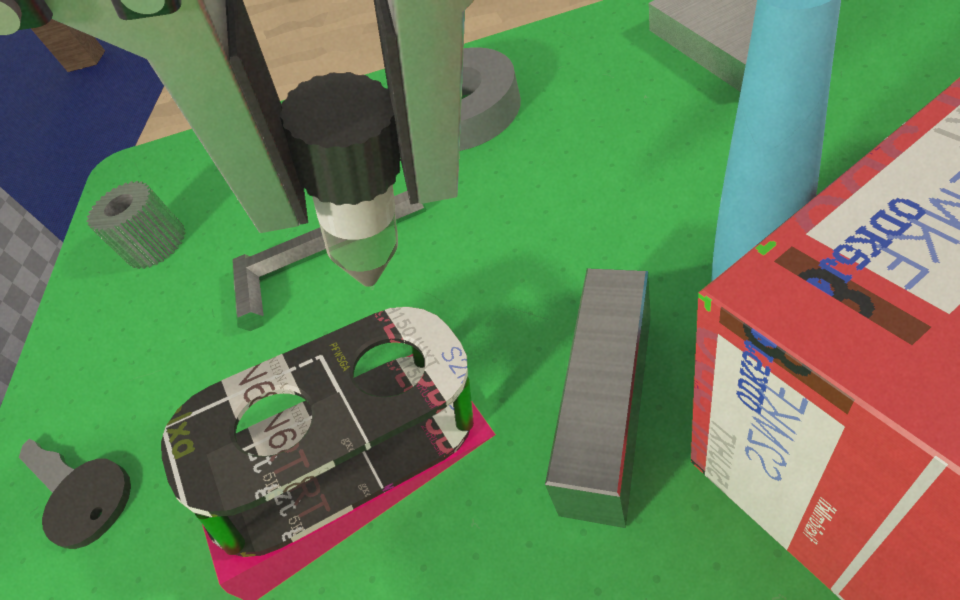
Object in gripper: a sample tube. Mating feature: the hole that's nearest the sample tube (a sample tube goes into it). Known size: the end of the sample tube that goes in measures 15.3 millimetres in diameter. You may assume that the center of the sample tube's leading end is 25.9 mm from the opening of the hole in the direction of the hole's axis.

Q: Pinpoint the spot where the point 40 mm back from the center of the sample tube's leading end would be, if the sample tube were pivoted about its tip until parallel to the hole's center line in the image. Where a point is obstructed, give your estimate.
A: [332, 127]
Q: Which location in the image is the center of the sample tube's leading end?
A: [368, 279]
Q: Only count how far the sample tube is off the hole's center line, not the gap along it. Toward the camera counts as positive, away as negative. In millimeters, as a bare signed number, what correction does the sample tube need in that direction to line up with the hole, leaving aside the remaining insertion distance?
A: 5
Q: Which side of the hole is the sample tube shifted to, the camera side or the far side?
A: The far side, 5 mm.
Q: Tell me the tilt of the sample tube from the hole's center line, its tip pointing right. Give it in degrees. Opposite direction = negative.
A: -2
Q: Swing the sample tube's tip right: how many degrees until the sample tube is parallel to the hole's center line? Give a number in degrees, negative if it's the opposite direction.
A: 2
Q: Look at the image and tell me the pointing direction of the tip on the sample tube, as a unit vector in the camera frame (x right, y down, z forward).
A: [-0.03, 0.56, 0.83]
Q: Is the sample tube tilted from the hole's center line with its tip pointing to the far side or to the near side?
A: Far side
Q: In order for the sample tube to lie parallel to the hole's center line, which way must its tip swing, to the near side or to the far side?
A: Near side
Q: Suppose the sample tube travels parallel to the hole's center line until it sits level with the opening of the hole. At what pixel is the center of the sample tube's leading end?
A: [386, 350]
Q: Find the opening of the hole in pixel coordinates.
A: [388, 364]
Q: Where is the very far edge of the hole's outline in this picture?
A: [382, 337]
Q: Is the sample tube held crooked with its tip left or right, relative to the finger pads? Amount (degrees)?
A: Left, 3°
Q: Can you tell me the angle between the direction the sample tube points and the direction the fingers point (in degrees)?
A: 7°
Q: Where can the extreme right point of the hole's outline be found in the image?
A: [424, 355]
